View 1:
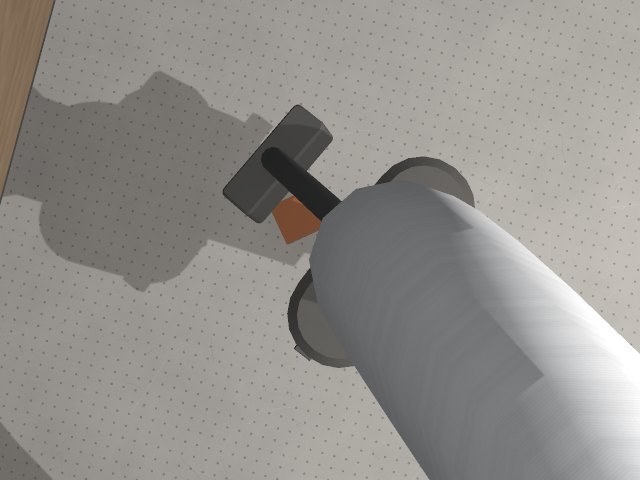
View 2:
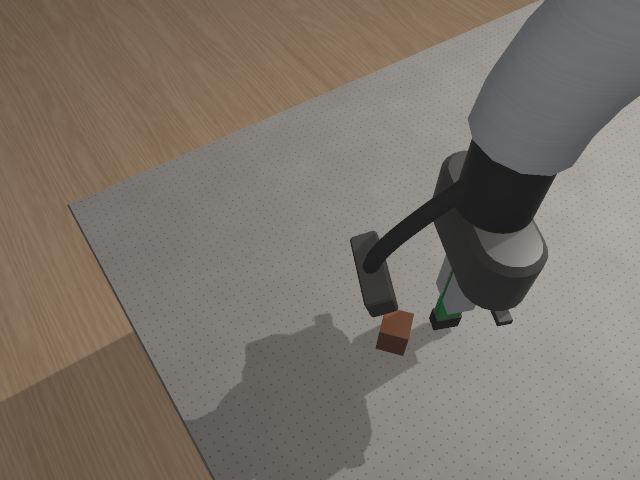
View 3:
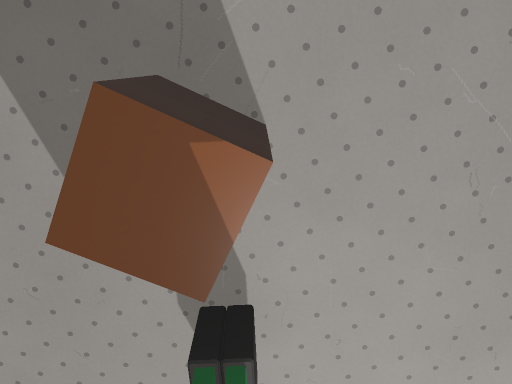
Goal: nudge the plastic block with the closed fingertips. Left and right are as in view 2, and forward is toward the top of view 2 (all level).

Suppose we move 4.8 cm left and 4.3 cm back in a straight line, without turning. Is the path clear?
No
